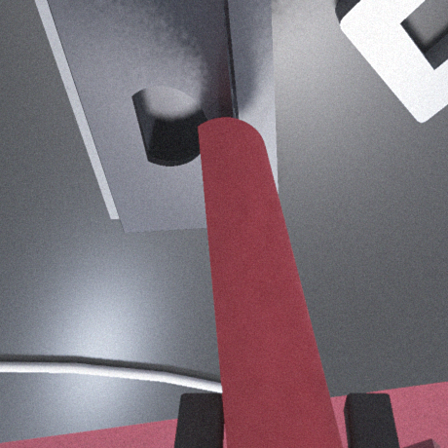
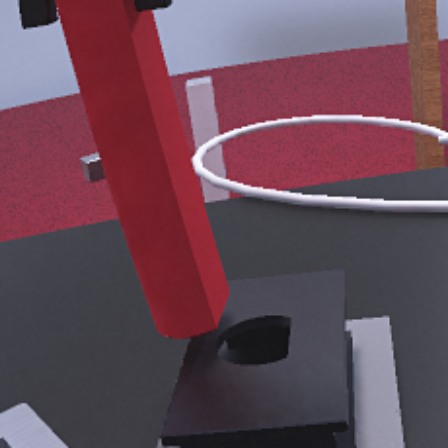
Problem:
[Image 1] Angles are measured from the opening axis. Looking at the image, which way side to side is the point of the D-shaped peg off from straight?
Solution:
Left

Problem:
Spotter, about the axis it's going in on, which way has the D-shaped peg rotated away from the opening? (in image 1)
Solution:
Clockwise

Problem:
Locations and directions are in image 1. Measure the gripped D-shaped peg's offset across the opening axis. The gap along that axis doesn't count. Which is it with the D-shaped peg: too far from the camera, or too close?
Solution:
Too far from the camera, 2.4 mm.

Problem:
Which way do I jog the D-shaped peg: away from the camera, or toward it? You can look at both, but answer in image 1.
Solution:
toward

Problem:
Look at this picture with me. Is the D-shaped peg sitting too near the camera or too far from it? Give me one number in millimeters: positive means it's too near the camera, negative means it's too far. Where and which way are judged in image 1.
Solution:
-2.4 mm

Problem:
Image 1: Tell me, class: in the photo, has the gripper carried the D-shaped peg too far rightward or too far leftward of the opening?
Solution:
It has carried it too far rightward.

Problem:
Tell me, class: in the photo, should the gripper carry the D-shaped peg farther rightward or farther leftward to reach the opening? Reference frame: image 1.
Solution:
It should carry it farther leftward.

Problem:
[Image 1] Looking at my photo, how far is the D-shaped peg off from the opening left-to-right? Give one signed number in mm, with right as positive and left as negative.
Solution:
+19.2 mm
